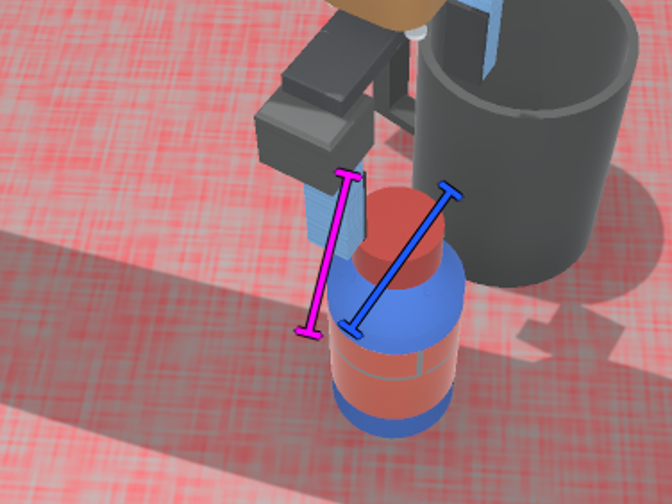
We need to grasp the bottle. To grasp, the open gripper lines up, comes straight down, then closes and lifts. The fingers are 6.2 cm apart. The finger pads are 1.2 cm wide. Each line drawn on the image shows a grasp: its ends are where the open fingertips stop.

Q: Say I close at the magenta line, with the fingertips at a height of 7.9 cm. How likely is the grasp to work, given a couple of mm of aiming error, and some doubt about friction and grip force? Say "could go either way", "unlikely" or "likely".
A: unlikely
